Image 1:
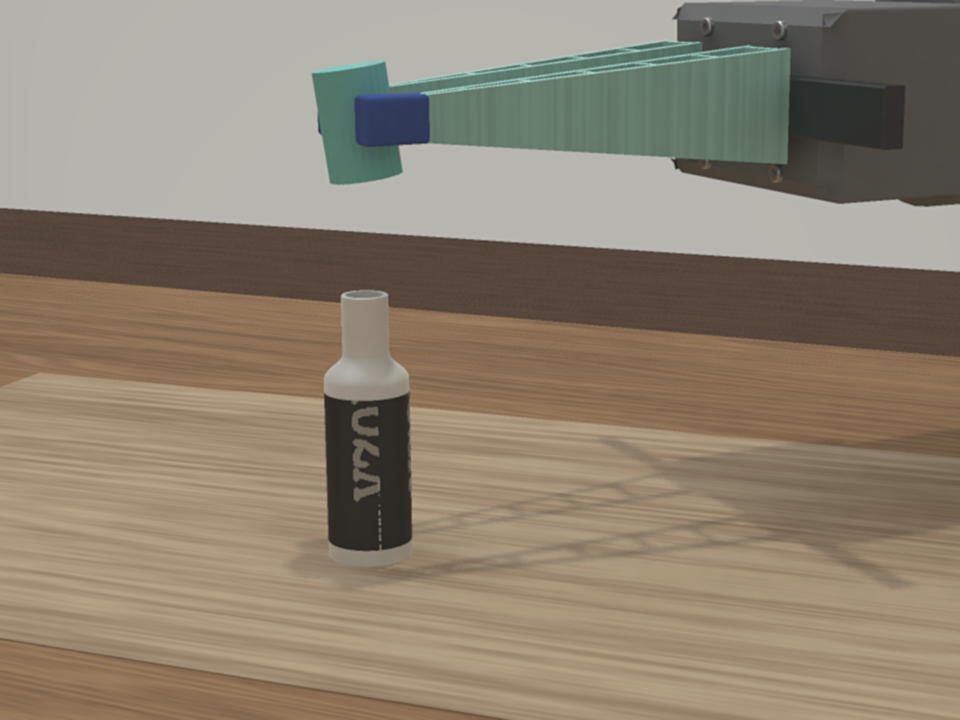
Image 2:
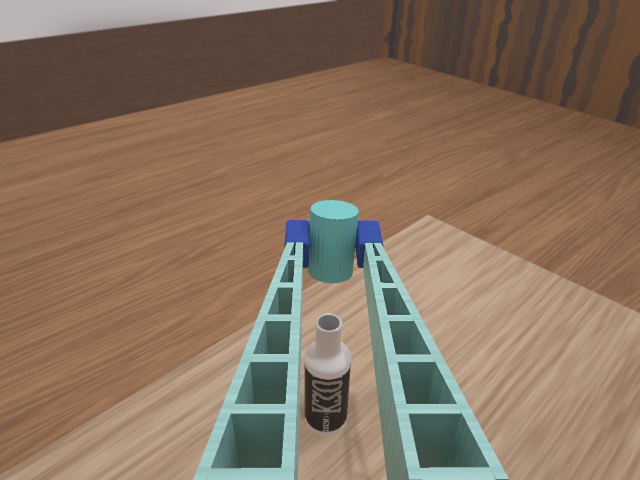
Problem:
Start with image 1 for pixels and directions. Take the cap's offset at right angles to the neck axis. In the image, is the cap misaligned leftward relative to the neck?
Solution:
No
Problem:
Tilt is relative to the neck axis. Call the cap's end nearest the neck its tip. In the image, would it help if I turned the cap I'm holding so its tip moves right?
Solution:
No
